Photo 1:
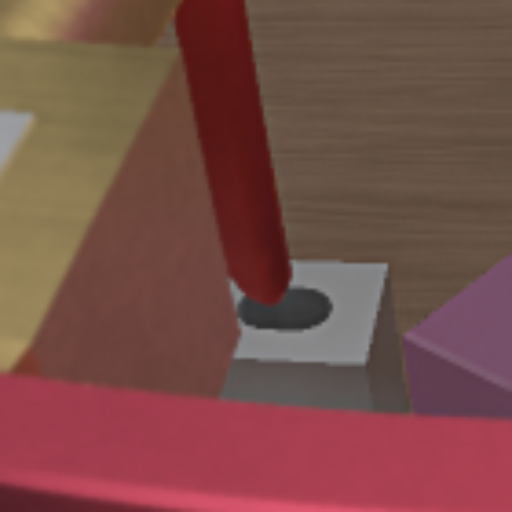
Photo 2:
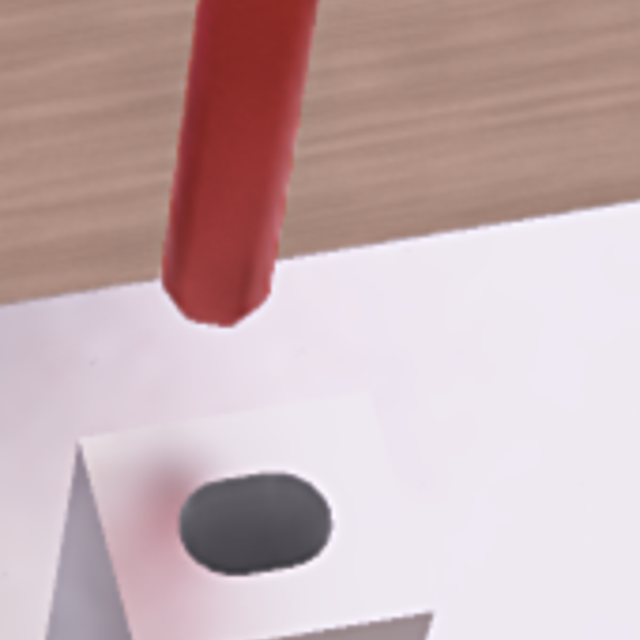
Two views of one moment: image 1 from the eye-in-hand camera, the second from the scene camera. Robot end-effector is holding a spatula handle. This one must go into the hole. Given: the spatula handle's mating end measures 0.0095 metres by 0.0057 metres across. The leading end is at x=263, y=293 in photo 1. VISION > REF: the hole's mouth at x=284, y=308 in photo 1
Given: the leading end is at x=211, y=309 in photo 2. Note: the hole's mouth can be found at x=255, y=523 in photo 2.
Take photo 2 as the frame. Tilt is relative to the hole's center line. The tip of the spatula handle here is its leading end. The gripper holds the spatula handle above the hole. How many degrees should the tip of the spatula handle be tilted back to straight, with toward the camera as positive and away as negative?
-4°
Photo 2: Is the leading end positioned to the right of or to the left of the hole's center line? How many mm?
7.7 mm left
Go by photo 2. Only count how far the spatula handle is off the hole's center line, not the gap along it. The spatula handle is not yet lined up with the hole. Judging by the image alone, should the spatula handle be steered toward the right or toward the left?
Toward the right
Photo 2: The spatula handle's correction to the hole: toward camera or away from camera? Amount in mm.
Toward camera, 12.0 mm.
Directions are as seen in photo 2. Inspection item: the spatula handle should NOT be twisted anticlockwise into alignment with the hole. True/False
False
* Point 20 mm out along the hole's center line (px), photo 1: x=264, y=193
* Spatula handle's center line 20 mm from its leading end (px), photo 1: x=238, y=172
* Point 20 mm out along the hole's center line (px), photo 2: x=282, y=408
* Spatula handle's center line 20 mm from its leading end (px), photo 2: x=232, y=169
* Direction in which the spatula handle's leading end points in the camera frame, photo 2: [0.02, 0.51, 0.86]
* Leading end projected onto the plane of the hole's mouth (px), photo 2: x=194, y=391
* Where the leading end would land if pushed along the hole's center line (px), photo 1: x=279, y=374
